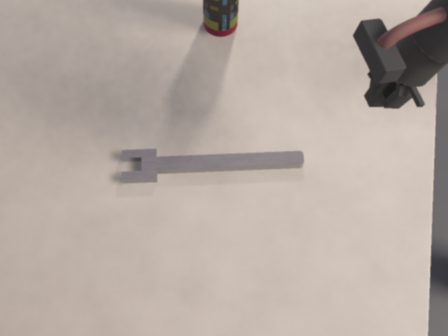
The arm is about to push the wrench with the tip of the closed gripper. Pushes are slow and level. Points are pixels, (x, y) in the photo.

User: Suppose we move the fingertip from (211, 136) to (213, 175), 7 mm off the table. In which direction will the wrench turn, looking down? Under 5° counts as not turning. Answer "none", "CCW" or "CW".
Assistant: CW
